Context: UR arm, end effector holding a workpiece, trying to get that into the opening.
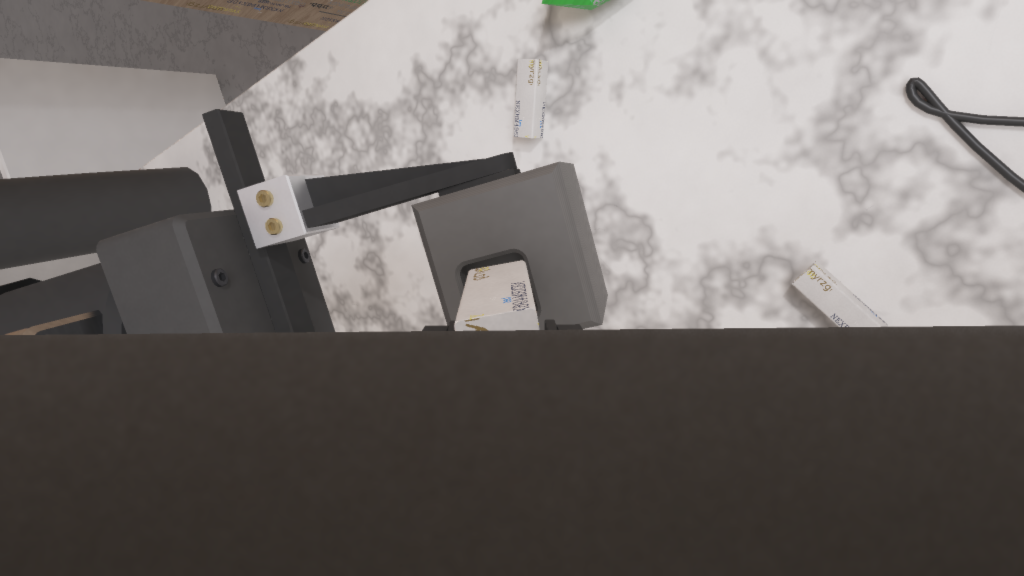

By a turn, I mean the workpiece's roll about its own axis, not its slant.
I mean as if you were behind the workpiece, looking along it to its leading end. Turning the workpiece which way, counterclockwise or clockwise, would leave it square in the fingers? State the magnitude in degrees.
clockwise, 10 degrees
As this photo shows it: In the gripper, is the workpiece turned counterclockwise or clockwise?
counterclockwise
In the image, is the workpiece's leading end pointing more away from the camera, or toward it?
away
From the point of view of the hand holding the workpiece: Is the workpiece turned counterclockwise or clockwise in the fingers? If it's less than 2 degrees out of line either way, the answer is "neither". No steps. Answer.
counterclockwise
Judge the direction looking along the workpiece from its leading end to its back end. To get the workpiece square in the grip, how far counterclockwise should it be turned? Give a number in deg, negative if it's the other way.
10
